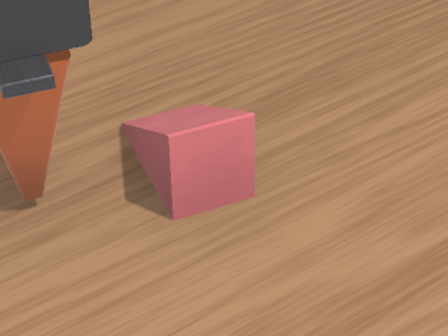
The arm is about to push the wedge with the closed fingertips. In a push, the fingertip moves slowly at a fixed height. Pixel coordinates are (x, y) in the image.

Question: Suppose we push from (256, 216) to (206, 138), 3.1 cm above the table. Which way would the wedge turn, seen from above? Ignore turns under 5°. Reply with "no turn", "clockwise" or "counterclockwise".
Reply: no turn
